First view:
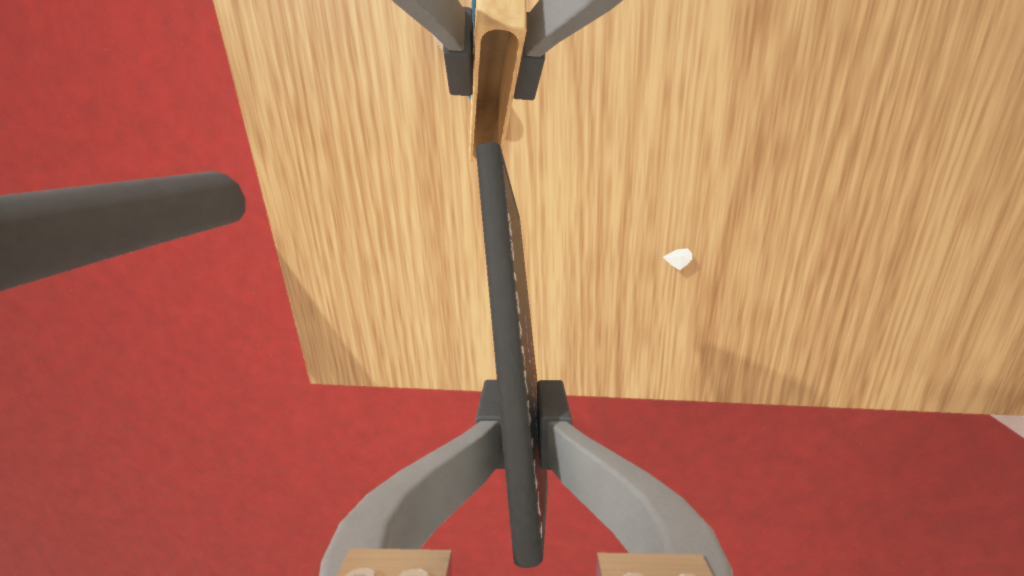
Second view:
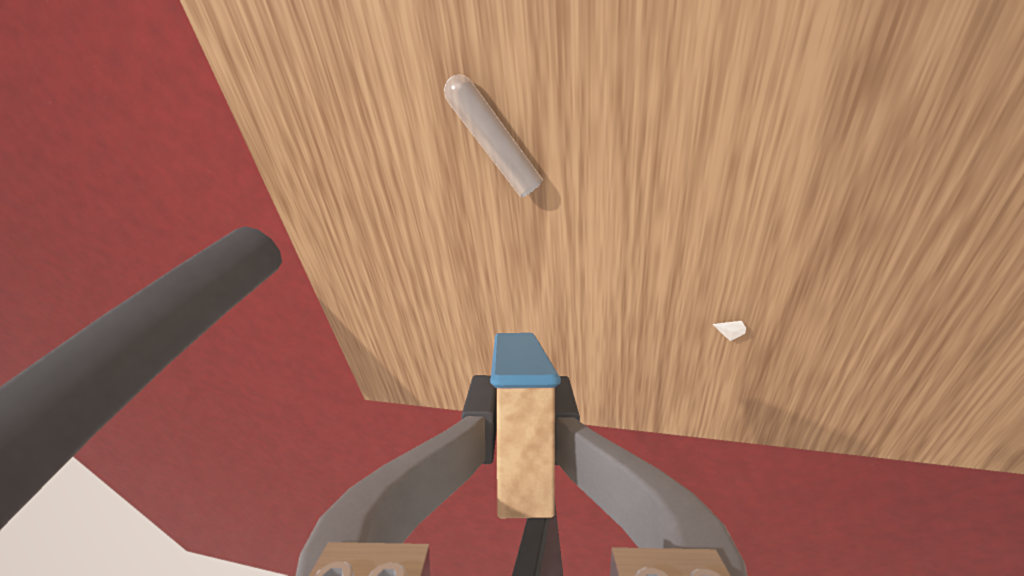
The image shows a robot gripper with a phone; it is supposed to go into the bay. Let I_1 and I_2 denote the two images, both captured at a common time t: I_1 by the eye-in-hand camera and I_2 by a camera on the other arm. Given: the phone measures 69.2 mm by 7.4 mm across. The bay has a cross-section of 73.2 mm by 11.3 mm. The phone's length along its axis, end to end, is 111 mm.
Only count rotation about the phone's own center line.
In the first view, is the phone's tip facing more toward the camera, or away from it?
Away

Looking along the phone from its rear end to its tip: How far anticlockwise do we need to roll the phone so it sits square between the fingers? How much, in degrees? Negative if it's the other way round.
-4.5
